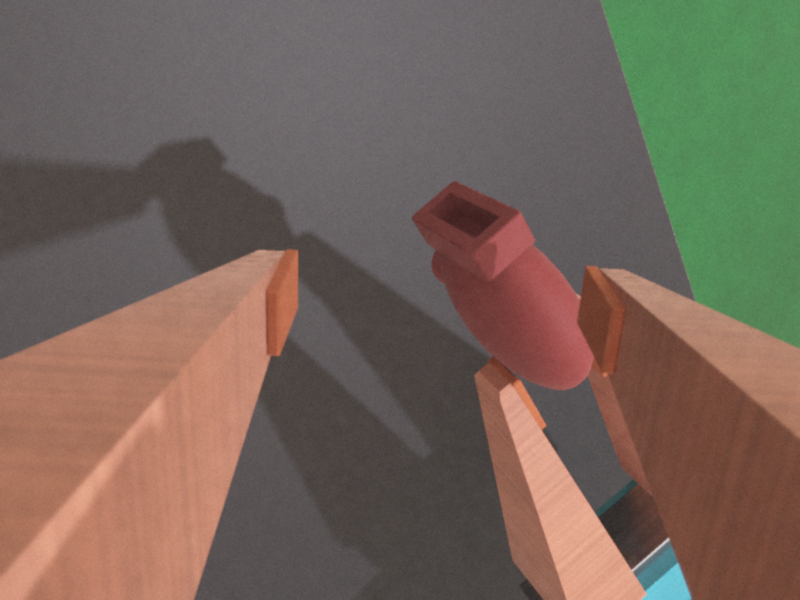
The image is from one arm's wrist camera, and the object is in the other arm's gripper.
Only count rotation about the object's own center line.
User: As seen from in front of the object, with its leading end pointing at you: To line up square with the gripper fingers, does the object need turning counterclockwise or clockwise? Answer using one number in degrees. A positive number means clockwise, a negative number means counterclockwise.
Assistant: 3.5

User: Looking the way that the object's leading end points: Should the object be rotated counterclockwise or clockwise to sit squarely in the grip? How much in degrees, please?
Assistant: 3.5 degrees counterclockwise

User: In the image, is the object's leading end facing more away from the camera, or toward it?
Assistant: toward

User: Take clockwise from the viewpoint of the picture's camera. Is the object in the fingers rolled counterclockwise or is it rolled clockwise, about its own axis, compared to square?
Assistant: counterclockwise

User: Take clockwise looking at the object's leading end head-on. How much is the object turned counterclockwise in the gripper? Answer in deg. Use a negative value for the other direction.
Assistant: 3.5
